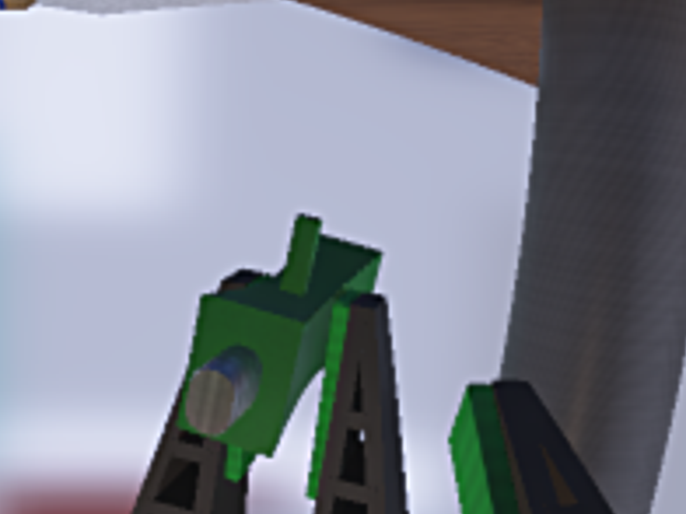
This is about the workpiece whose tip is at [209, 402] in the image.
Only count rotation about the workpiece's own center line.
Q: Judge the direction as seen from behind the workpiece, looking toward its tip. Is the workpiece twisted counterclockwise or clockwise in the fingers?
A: counterclockwise
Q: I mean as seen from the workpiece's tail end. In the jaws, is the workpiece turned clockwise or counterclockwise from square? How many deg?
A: counterclockwise, 5.5°
